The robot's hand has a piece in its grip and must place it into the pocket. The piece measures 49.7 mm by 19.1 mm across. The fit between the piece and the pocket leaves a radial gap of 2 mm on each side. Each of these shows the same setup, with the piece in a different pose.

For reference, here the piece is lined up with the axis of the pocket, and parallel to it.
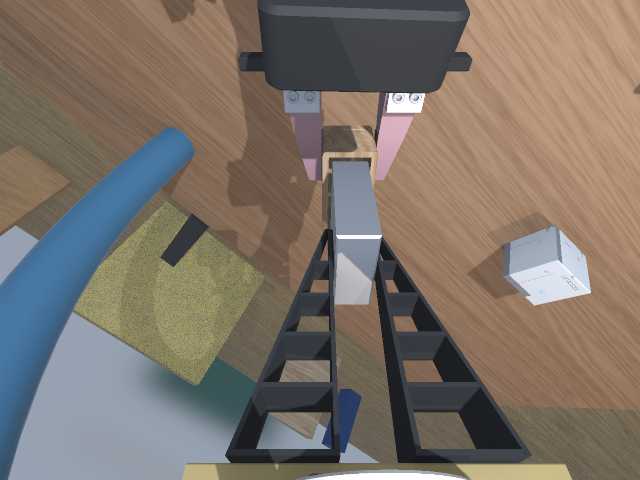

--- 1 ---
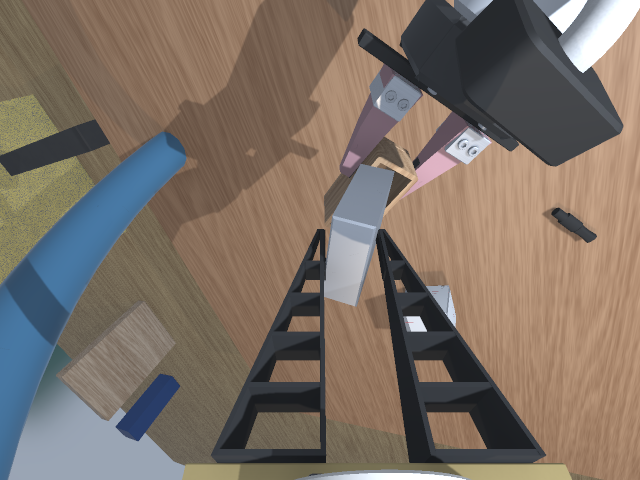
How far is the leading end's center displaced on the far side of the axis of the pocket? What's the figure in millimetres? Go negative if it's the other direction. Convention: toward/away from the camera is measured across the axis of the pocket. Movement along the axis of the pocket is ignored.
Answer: -4.2
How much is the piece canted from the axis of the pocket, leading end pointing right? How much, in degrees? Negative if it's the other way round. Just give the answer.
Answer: 15
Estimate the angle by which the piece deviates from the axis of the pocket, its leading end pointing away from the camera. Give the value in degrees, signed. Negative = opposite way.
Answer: 13
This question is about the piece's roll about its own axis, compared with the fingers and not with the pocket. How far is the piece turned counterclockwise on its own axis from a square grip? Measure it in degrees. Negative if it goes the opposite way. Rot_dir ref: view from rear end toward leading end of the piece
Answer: -6
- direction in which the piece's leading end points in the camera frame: [0.30, -0.56, 0.77]
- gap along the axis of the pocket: 6.9 mm

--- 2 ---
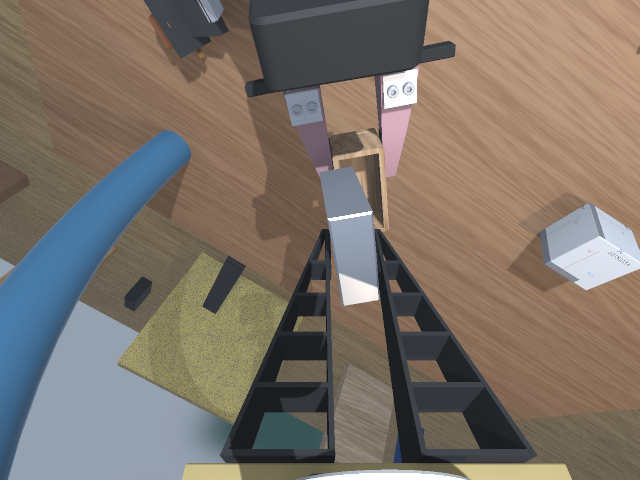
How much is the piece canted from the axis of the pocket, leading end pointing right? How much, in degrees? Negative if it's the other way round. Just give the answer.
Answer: -4
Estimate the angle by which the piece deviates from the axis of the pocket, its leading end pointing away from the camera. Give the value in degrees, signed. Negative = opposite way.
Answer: 7
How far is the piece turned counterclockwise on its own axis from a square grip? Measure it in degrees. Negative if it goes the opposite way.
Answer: 9
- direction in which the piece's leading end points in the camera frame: [-0.06, -0.51, 0.86]
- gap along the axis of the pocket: 7.9 mm

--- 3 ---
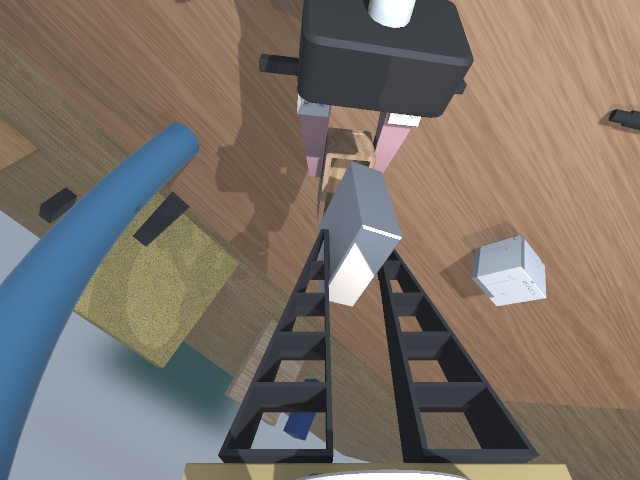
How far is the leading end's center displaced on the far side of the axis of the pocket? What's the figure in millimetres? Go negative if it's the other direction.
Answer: -8.1
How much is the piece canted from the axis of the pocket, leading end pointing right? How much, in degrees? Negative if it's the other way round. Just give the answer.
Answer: -2
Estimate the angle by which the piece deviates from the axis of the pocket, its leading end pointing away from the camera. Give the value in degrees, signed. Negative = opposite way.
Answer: 6
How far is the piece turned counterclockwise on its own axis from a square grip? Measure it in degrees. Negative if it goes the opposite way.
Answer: -21
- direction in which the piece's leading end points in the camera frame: [-0.01, -0.64, 0.76]
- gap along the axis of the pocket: 15.7 mm

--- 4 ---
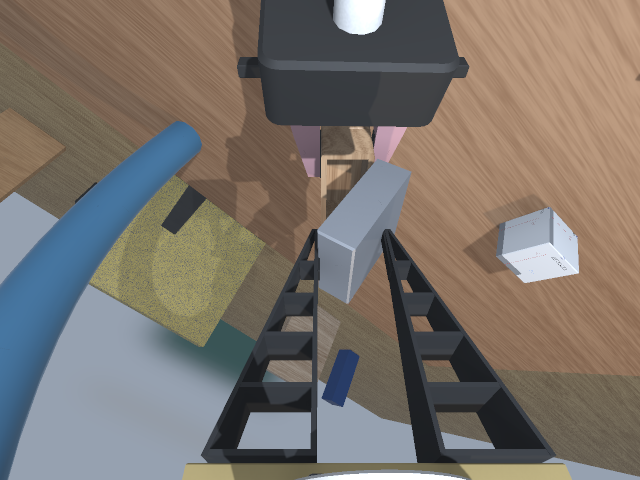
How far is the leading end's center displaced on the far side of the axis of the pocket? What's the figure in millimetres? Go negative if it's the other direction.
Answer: -3.7
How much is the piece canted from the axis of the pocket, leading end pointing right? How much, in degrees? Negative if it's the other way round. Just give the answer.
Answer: 33
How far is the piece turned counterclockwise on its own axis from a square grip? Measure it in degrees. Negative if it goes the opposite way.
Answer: 1
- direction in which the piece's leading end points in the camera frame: [0.55, -0.67, 0.51]
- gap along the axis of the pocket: 11.5 mm

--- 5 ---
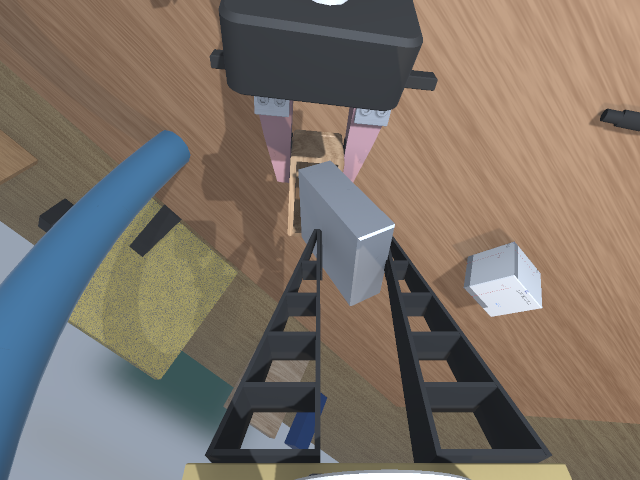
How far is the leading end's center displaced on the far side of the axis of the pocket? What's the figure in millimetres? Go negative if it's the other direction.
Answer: -4.2
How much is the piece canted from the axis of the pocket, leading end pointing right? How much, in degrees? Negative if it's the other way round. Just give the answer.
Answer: -28
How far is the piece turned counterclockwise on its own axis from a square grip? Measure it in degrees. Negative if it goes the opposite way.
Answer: 0
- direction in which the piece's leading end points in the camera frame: [-0.47, -0.63, 0.62]
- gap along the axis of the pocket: 4.4 mm

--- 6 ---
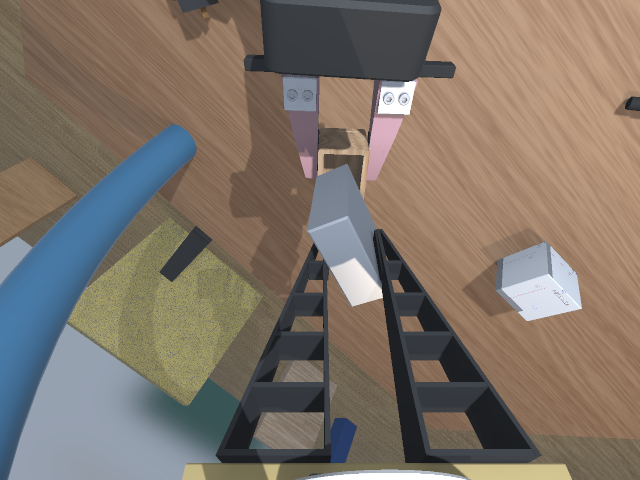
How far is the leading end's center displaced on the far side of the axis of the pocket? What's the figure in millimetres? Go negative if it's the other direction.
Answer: 0.9
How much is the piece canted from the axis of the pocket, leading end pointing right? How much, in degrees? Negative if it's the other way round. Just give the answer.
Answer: 2
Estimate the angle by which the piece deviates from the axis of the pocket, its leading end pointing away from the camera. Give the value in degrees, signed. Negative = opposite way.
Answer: 6
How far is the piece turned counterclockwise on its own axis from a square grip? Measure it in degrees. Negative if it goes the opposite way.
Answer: 26
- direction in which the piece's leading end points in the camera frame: [0.06, -0.57, 0.82]
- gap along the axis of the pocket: 11.0 mm
